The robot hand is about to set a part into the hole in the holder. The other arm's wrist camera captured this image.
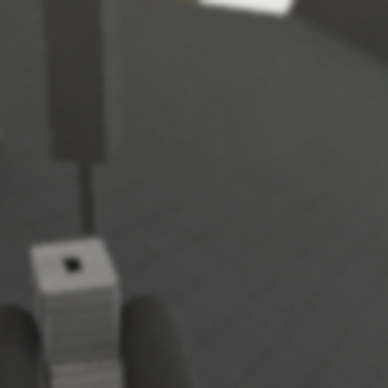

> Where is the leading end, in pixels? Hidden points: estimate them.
(91, 229)
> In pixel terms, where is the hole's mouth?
(72, 264)
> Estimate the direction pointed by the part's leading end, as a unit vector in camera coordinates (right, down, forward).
[0.03, 0.93, 0.36]
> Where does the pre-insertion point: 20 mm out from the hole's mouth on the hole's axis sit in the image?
(66, 141)
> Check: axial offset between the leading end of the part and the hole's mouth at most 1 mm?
no
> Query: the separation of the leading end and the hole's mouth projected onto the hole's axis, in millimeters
4.4 mm
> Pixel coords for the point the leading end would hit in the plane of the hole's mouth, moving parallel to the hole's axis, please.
(92, 254)
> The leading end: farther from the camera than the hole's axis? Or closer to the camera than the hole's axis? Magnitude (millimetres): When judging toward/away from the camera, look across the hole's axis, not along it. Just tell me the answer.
farther, 2.7 mm
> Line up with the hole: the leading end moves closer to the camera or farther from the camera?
closer
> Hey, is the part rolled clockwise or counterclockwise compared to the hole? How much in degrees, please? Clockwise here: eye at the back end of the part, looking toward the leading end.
Unclear from this view: probably between 37° clockwise and 17° counterclockwise. I'd look again from closer, or from another side.
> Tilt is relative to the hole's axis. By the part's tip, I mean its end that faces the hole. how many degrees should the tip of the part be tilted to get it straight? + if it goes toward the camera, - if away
-3°
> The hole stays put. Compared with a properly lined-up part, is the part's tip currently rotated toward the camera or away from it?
The tip is rotated 3° toward the camera.
